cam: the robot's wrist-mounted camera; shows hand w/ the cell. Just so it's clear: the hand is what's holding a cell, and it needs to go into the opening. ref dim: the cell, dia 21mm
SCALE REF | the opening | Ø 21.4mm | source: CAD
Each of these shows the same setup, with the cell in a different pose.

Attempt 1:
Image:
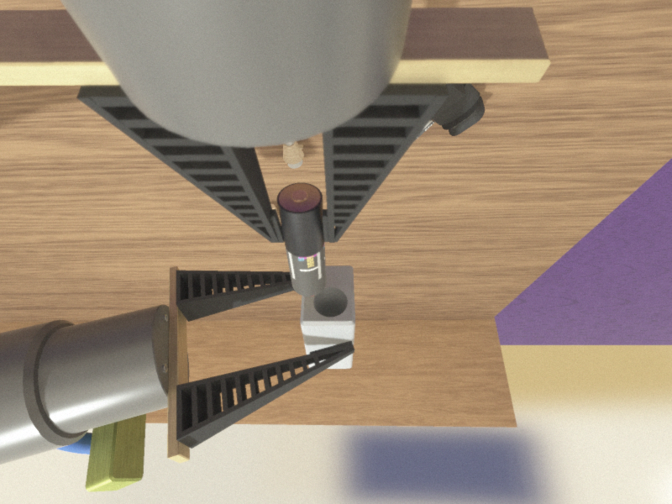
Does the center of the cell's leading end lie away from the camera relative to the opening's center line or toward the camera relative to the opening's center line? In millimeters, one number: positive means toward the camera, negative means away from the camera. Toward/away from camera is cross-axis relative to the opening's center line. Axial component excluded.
-9
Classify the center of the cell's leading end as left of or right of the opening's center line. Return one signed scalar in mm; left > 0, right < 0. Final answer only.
12
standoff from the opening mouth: 10 mm

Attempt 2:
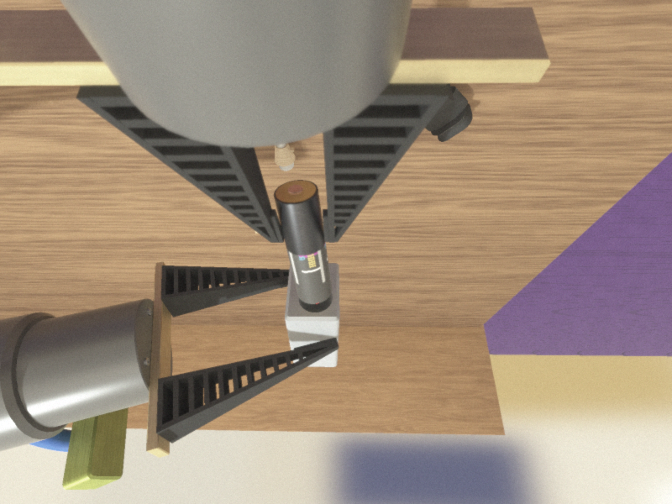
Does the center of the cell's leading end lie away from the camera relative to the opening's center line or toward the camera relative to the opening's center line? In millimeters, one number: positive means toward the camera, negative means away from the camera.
2
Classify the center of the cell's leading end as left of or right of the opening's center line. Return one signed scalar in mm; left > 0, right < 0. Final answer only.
0
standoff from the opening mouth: 11 mm

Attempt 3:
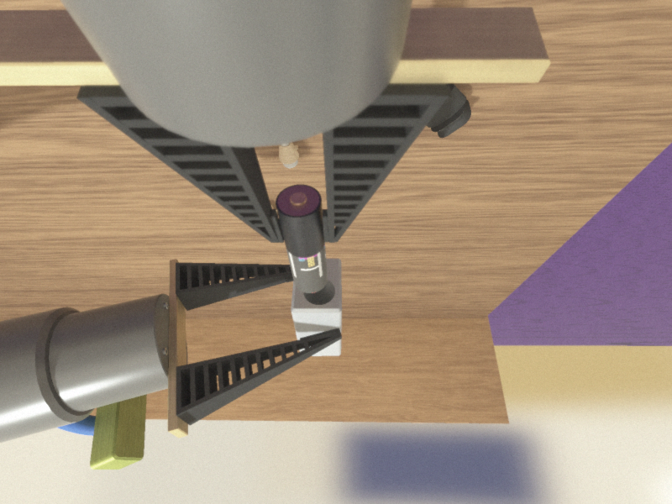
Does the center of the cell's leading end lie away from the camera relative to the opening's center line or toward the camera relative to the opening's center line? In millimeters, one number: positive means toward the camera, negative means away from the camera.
3
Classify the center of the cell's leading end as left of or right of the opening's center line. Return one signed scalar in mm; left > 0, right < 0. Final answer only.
5
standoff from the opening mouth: 21 mm

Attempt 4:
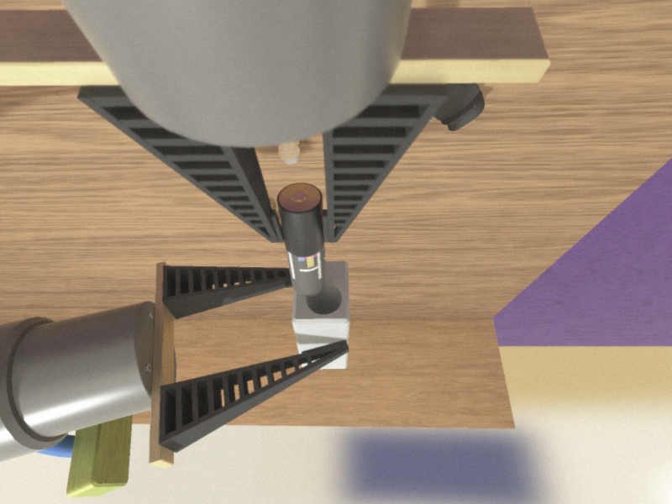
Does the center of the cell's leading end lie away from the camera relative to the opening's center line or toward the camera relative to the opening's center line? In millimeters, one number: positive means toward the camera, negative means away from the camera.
-12
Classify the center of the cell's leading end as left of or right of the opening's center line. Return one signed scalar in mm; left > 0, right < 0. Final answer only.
8
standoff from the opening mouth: 0 mm

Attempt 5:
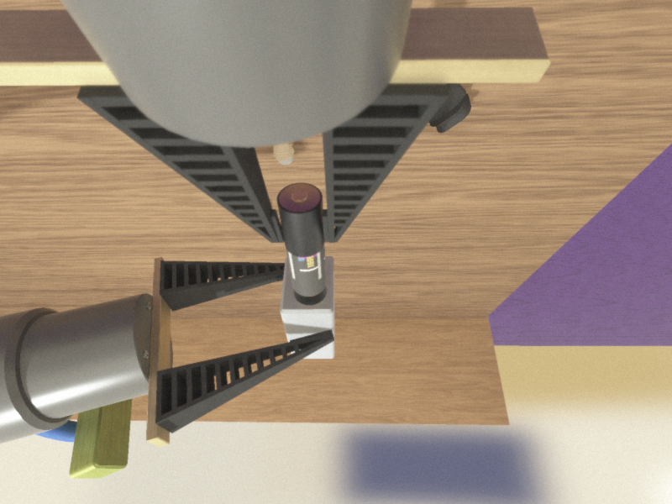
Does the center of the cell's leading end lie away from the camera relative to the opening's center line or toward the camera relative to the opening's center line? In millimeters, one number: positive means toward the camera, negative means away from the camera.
0
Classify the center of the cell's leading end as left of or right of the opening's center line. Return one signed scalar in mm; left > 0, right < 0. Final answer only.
0
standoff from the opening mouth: 10 mm

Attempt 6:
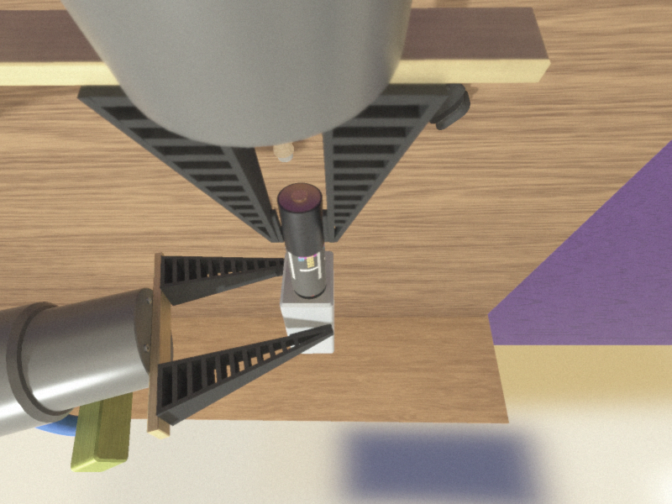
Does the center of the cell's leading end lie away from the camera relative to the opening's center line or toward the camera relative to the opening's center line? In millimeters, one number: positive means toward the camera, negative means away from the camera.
4
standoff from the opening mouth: 9 mm

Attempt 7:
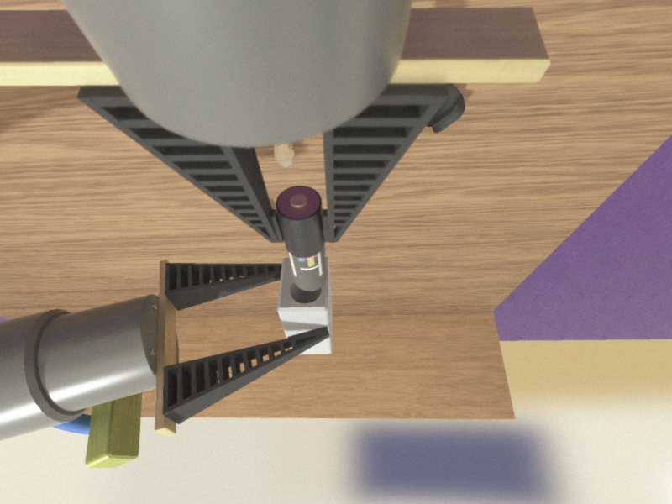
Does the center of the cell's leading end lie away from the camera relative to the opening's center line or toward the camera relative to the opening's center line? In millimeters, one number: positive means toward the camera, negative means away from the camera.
4
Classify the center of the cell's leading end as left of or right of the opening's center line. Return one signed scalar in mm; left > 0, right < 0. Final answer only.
-4
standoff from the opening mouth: 20 mm

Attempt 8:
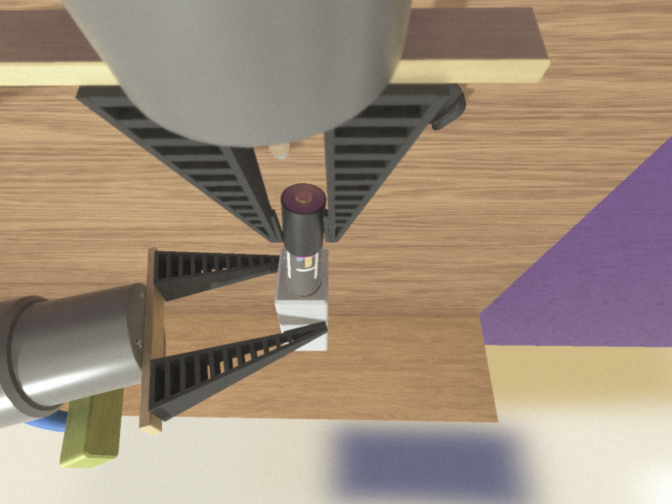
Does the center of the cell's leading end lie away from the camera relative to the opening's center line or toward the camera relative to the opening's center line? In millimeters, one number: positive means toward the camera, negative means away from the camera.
4
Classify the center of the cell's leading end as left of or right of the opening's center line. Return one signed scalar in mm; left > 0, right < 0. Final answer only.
1
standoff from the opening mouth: 8 mm
